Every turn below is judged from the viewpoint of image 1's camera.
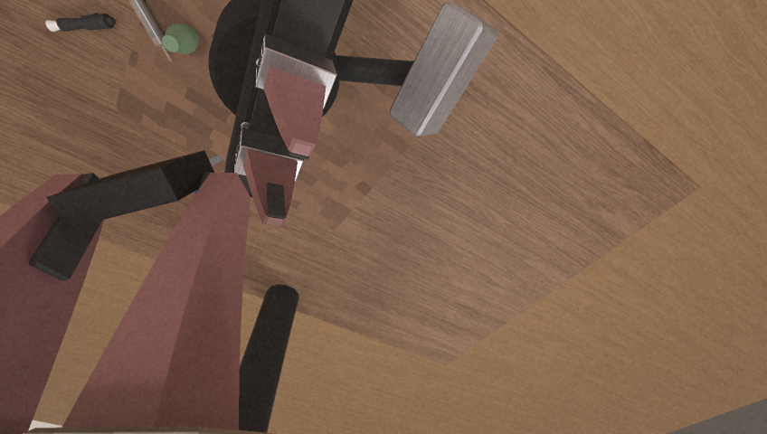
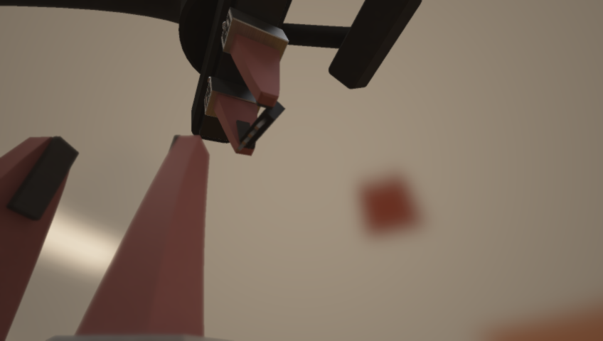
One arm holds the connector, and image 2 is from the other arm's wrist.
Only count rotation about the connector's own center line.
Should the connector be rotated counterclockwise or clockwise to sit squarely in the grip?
clockwise

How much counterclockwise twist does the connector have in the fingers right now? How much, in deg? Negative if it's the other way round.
14
